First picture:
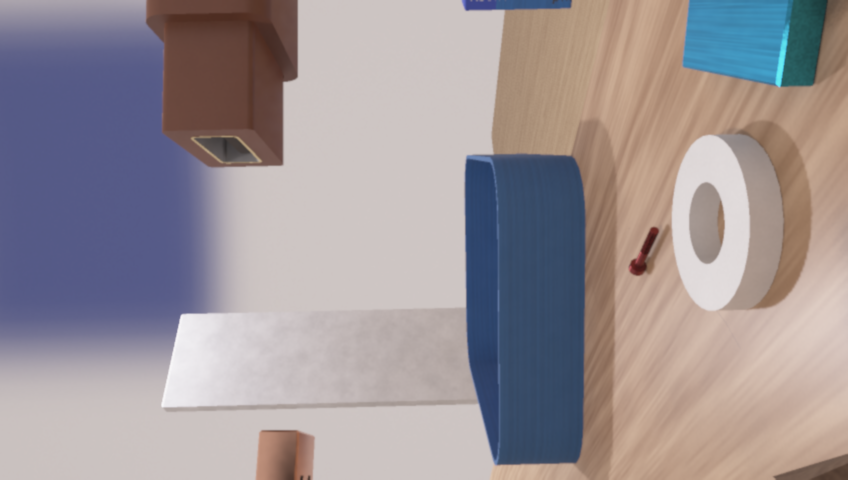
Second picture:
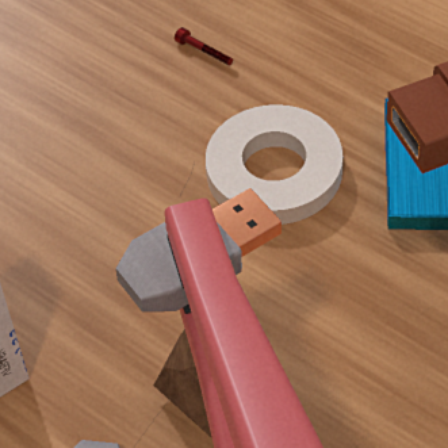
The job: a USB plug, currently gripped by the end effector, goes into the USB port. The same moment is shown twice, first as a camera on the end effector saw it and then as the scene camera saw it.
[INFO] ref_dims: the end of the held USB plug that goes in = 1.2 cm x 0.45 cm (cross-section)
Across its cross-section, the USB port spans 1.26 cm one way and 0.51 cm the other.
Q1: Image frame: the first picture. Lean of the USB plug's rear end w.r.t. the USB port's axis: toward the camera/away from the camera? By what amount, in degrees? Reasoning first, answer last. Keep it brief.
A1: If it were straight, the USB plug would be seen about 99° from end-on
It's seen about 87° from end-on
Its rear end leans 99 - 87 = 12° toward the camera, so its tip points away from the camera
Final answer: toward, 12°
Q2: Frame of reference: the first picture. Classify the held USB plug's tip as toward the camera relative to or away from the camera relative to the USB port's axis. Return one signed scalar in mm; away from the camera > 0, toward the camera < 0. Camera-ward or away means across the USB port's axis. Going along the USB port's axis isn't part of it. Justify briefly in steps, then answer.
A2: The first picture: tip at (289, 432), USB port at (228, 150)
The second picture: tip at (266, 210), USB port at (405, 132)
Let g be the gap along the axis, d the offset away from the first picture's camera, and s the offset to the right in the first picture
s ≈ 7.4 mm
In the first picture it looks 33.1 mm out along the axis: 0.97 g + 0.25 d - 0.01 s = 33.1
In the second picture it looks 5.6 mm across the axis (down is positive): -0.92 d + 0.4 s = 5.6
Solving: g = 34.9 mm, d = -2.9 mm
Final answer: -2.9
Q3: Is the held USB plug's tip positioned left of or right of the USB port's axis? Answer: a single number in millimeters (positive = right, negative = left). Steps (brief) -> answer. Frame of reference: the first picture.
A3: Tip at (289, 432), USB port at (228, 150)
Gap along the axis ≈ 35.0 mm
Pushed straight in, it lands at (288, 146)
Its miss has a component of 60.1 px right
Scale that way ≈ 8.13 px/mm
Offset = 60.1 / 8.13 = 7.4 mm
Final answer: 7.4
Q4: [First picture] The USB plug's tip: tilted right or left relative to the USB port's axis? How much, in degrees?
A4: right, 4°
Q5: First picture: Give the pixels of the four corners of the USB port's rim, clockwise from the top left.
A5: (192, 137), (235, 136), (260, 161), (223, 162)
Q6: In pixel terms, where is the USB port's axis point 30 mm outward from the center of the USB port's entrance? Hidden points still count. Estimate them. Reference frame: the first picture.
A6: (226, 390)
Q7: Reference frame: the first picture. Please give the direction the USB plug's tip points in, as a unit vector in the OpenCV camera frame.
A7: [0.00, -0.94, 0.33]
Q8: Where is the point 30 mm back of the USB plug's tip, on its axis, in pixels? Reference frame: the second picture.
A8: (150, 277)
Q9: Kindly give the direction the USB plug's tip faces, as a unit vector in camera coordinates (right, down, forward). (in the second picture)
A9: [0.77, -0.41, 0.48]
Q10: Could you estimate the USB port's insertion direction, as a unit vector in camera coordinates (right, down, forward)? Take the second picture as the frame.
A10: [0.89, -0.30, 0.34]
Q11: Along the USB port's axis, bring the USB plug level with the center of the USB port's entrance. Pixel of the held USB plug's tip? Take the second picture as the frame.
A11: (406, 157)
